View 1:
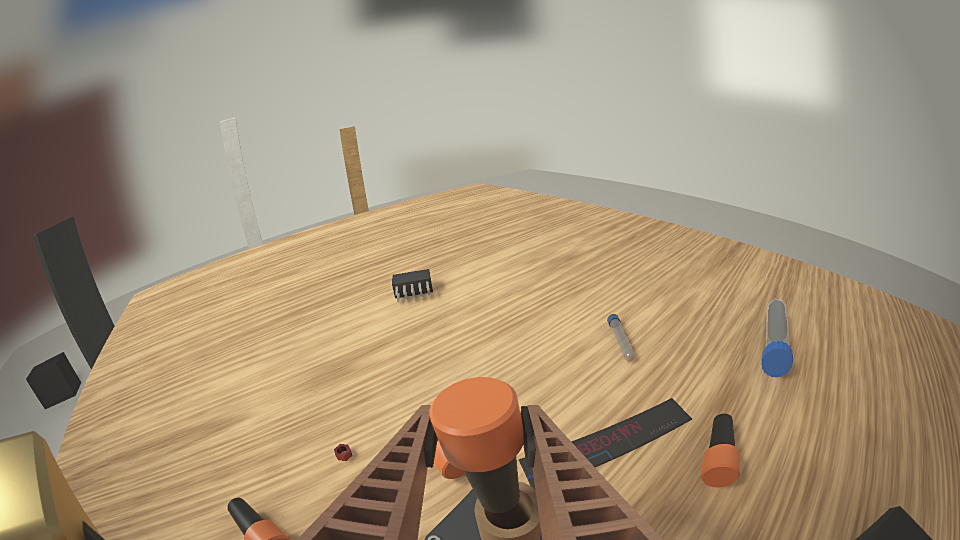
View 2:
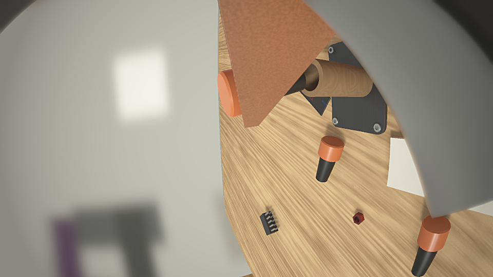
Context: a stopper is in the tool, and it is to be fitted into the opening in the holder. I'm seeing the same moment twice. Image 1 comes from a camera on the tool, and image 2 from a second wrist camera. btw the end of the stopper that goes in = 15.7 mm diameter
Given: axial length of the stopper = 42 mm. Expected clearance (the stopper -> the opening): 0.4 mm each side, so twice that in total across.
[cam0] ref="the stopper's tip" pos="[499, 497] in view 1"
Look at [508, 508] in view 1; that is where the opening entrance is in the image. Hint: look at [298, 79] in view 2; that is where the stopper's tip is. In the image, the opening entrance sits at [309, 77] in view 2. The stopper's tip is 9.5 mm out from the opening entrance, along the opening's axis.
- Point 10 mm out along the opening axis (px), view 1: [508, 495]
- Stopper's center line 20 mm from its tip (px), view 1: [488, 458]
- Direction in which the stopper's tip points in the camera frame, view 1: [0.19, 0.93, 0.30]
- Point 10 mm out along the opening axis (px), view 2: [295, 76]
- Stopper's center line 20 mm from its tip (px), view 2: [266, 85]
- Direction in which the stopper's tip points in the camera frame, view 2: [0.92, -0.29, 0.27]
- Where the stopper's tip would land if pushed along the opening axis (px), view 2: [311, 80]
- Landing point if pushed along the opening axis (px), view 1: [501, 509]

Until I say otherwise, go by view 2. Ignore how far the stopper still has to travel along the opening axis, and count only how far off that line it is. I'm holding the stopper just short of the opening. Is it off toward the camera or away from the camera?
It's off toward the camera.

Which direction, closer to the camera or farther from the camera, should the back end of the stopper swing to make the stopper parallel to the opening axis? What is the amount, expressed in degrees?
0°

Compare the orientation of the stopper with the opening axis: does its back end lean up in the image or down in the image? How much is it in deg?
9° down

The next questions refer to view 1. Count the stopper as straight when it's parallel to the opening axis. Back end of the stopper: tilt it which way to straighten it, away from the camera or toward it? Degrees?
Toward the camera, 7°

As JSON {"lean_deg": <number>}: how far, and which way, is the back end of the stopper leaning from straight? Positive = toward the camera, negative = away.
{"lean_deg": -7}
